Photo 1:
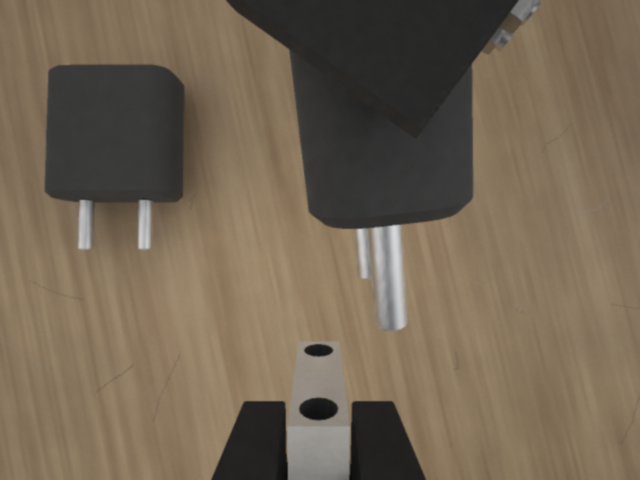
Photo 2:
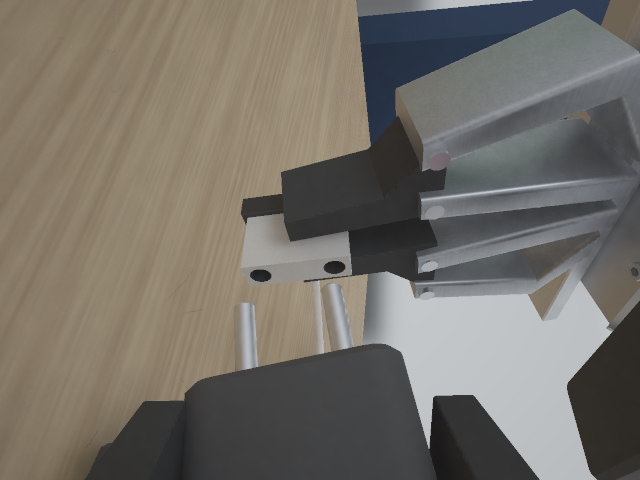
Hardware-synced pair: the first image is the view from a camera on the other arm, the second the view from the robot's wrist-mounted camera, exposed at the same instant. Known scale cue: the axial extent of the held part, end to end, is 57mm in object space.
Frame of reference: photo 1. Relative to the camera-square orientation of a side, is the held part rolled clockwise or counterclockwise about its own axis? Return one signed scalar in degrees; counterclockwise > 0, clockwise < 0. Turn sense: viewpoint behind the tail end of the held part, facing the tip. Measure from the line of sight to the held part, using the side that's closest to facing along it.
+8

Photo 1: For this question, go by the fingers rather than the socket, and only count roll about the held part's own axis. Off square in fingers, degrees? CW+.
-11°

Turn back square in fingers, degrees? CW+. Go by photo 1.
+11°

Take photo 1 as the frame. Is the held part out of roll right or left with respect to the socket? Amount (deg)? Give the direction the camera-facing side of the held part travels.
right, 1°

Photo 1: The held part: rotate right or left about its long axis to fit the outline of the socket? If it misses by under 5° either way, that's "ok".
ok

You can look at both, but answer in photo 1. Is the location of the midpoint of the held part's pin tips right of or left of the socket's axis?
right

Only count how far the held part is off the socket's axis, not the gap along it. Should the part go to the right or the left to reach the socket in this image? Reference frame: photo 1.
The left

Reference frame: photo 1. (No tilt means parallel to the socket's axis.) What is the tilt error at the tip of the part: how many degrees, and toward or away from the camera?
7° away from the camera

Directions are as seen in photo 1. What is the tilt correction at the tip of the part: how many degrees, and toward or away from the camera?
7° toward the camera

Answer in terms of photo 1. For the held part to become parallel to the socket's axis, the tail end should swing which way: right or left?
right

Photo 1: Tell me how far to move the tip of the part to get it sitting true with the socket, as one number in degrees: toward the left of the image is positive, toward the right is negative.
6°
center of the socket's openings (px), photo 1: (318, 375)
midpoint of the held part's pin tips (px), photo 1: (379, 297)
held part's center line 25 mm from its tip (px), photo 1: (366, 137)
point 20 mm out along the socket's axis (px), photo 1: (318, 256)
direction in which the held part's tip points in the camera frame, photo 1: [0.11, 0.96, 0.25]
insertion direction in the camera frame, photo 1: [0.00, 0.99, 0.14]
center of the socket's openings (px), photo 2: (297, 271)
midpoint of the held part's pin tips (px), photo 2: (287, 296)
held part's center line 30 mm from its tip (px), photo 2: (305, 455)
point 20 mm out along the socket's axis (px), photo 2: (295, 345)
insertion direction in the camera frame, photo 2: [-0.02, -0.75, 0.66]
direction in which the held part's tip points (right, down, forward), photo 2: [-0.15, -0.80, 0.58]
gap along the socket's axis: 13.2 mm
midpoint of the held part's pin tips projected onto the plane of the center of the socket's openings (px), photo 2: (288, 247)
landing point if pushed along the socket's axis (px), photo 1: (377, 374)

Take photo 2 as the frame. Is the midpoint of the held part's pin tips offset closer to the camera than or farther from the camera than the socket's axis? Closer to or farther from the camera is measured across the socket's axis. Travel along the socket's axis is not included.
closer

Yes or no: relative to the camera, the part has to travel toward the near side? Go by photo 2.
No
